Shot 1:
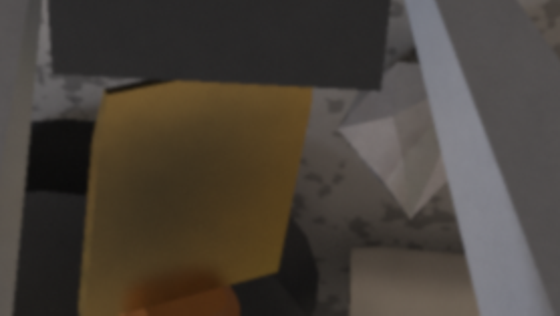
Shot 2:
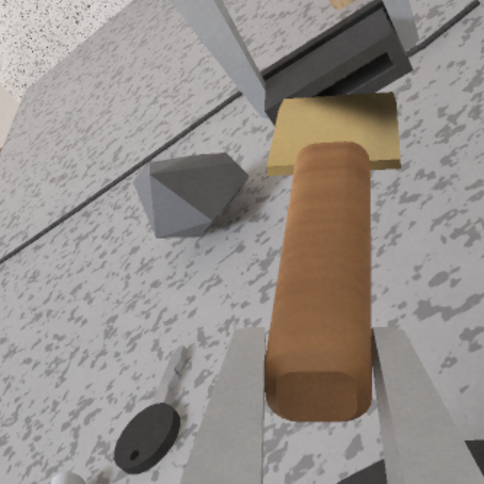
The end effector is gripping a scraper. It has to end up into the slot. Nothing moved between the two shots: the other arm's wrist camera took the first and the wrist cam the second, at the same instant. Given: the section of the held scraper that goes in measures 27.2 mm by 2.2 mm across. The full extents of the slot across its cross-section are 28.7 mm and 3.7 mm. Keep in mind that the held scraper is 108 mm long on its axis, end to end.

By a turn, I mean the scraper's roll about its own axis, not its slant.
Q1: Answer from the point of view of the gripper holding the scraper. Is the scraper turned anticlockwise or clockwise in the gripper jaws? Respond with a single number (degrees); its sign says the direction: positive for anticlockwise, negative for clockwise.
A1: 5.7

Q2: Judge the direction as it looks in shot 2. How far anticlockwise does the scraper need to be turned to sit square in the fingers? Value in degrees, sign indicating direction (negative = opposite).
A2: -5.7

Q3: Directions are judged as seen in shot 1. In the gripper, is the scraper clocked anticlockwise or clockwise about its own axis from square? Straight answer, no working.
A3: clockwise

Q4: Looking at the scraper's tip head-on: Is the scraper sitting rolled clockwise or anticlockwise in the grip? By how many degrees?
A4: clockwise, 5.7°
